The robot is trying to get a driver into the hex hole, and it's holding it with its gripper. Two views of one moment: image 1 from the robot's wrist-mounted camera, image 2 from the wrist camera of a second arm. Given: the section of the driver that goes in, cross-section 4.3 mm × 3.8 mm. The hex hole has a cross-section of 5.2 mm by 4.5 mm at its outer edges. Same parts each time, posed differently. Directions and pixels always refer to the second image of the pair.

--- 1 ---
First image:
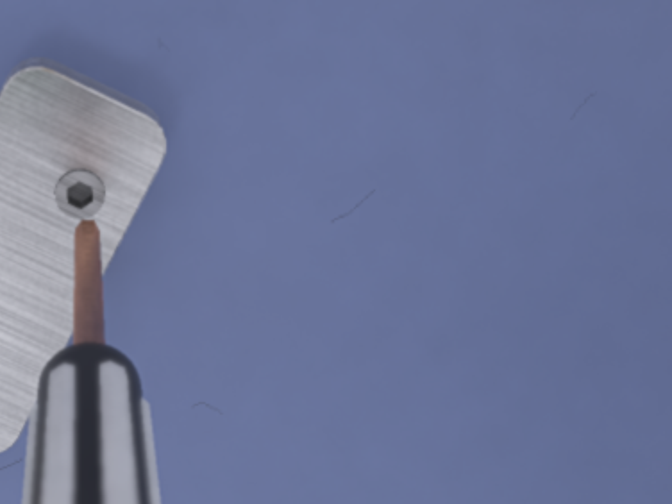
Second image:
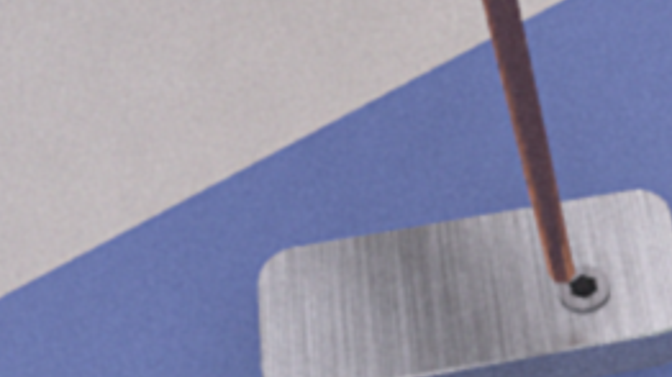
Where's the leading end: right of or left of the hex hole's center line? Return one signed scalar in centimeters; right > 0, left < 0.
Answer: -0.30

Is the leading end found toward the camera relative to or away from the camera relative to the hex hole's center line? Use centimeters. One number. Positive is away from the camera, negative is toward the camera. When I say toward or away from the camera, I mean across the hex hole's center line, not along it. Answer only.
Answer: -0.27
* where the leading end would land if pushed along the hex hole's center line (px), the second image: (568, 303)

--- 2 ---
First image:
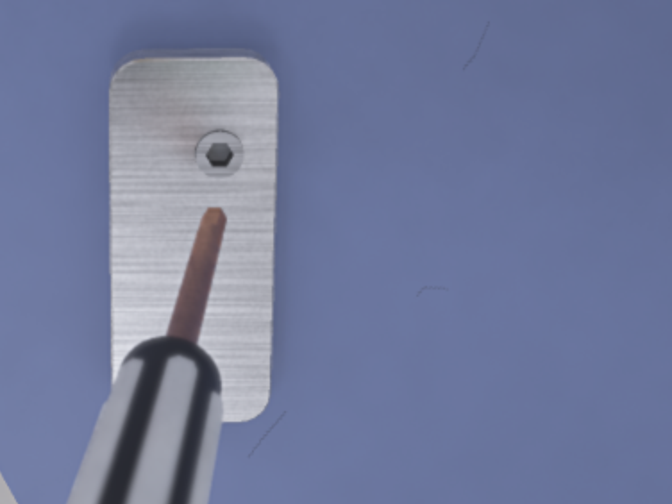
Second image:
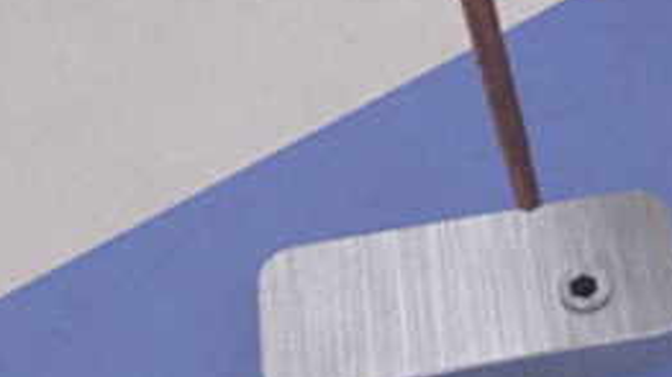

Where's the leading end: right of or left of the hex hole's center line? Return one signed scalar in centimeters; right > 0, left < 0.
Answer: -0.55

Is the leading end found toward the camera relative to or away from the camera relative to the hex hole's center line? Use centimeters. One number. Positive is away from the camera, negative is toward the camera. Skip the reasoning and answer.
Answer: 0.23
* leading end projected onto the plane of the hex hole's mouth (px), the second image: (548, 282)

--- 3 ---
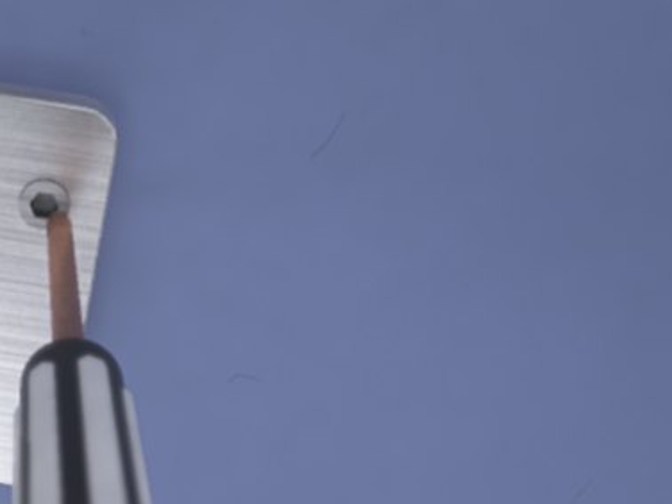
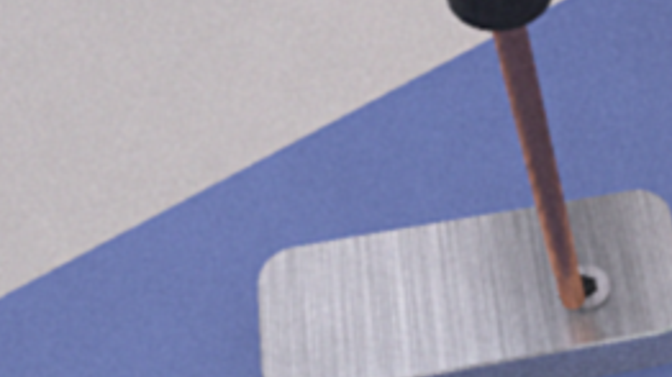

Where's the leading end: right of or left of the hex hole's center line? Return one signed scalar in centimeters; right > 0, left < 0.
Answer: -0.22

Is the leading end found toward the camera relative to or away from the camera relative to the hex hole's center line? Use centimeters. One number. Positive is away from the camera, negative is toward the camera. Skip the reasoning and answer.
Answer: -0.29
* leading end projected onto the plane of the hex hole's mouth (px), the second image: (573, 303)

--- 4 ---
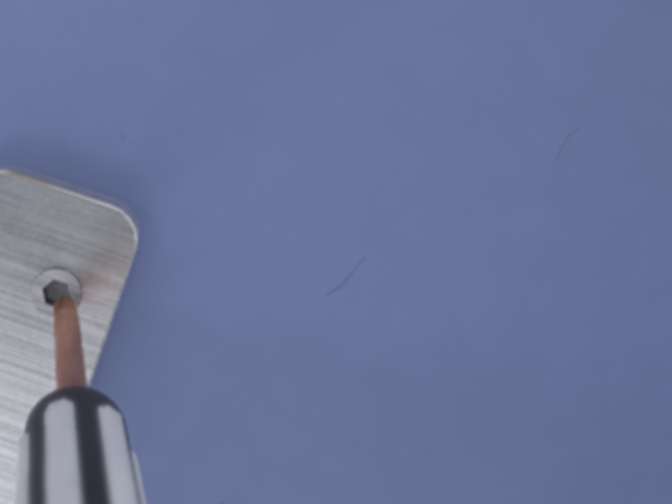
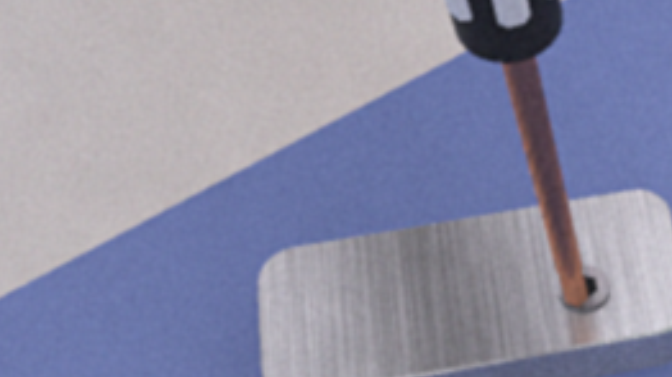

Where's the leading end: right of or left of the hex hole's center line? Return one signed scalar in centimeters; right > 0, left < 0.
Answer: -0.15

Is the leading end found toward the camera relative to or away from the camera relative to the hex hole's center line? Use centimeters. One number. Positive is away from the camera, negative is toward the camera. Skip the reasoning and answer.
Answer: -0.22
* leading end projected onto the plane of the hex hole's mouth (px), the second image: (576, 298)

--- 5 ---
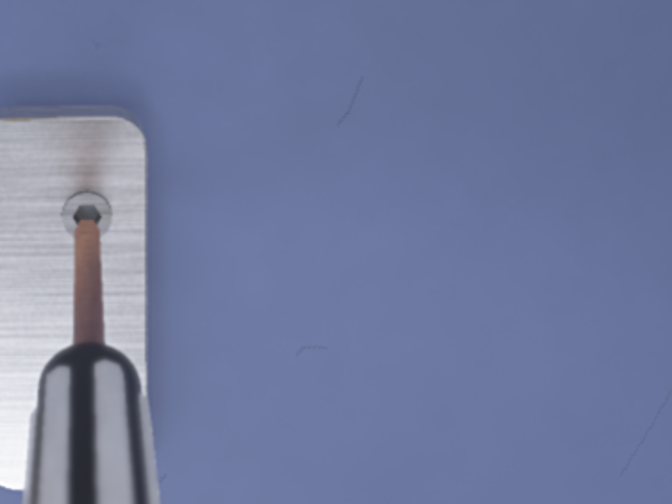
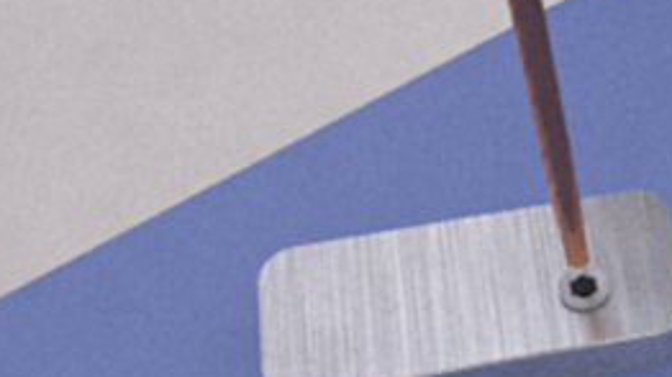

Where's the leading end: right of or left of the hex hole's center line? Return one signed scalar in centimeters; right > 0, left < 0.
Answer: 0.00

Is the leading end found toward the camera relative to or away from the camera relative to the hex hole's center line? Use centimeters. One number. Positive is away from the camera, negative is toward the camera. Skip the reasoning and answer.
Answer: 0.00
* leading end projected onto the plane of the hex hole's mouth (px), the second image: (583, 286)
